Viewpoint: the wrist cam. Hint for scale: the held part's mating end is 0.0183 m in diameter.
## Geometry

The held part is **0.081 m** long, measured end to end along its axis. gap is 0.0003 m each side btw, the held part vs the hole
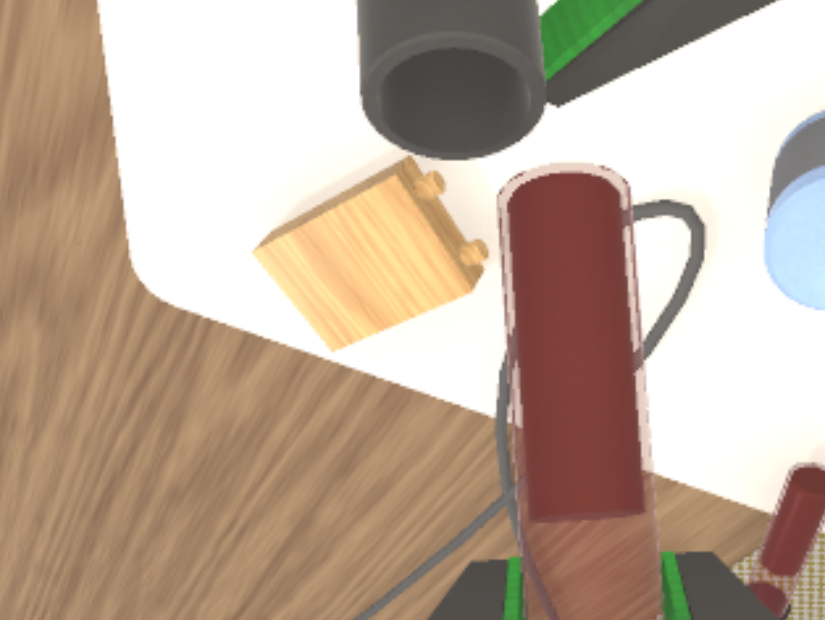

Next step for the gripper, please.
Tilt the held part's tail end 9° nearer to the camera, pivoting on its leading end. Move the held part 13 mm to the left and 12 mm nearer to the camera. Then guide it straight in.
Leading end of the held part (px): (563, 189)
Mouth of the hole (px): (455, 104)
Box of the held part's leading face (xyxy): [503, 161, 623, 214]
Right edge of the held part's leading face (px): (623, 186)
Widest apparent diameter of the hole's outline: 153 px
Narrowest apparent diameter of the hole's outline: 104 px
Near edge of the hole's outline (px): (445, 48)
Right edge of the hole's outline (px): (530, 98)
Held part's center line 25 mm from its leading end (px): (576, 370)
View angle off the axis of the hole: 51°
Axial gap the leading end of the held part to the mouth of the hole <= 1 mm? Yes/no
No
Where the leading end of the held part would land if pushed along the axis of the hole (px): (559, 156)
